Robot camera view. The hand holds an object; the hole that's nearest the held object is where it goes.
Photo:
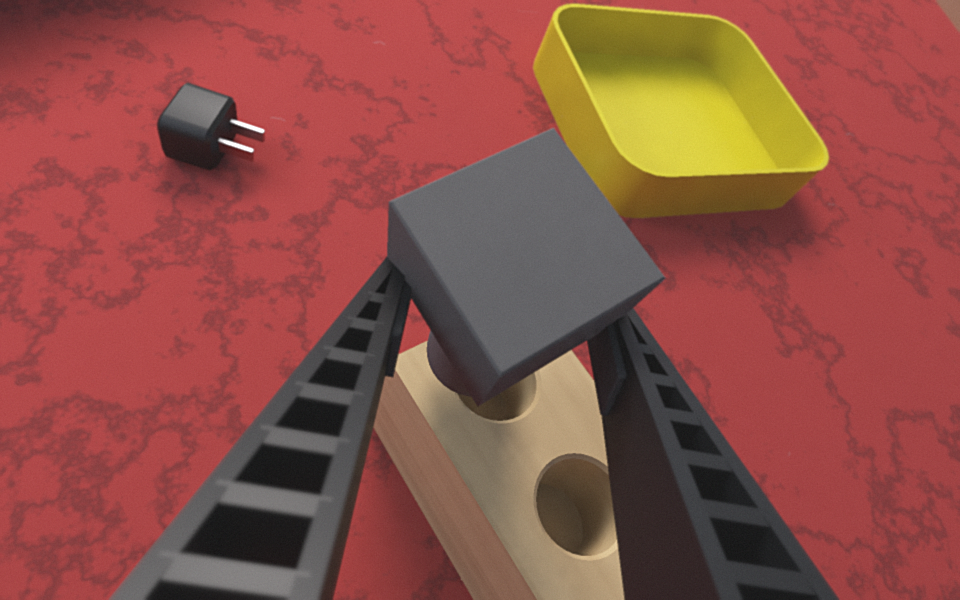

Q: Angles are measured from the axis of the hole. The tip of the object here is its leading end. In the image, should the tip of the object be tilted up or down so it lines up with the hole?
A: down

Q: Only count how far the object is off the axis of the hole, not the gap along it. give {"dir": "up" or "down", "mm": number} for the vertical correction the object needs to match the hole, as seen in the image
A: {"dir": "down", "mm": 1}

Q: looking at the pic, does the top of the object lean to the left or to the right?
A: left

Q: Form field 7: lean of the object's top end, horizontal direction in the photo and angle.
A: Left, 6°

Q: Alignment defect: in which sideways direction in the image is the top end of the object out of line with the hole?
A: Left

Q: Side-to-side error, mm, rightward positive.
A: -11 mm

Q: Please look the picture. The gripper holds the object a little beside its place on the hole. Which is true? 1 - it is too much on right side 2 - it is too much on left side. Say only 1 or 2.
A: 2

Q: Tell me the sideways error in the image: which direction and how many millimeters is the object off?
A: Left, 11 mm
